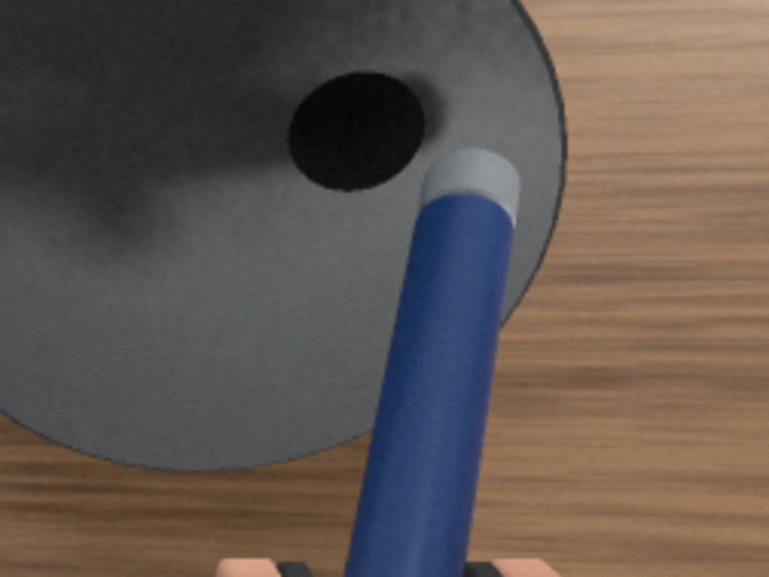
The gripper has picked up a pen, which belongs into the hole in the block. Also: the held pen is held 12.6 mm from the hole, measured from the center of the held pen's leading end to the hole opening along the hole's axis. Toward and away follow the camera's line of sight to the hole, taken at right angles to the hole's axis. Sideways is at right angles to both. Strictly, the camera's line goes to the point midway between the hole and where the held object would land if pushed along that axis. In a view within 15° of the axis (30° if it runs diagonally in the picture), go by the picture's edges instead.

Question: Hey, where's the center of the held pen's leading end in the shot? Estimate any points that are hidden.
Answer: [472, 178]
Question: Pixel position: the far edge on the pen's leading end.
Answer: [487, 204]
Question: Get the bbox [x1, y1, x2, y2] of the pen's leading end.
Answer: [435, 151, 509, 206]
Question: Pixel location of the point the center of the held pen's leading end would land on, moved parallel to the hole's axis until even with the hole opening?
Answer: [442, 130]
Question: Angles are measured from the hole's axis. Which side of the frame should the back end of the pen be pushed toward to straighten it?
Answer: Right
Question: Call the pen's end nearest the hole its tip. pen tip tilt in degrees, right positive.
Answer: 21
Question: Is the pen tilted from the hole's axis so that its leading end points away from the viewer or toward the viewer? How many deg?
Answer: 2° toward
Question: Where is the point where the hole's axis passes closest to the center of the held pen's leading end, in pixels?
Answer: [380, 180]
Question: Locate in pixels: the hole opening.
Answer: [355, 132]
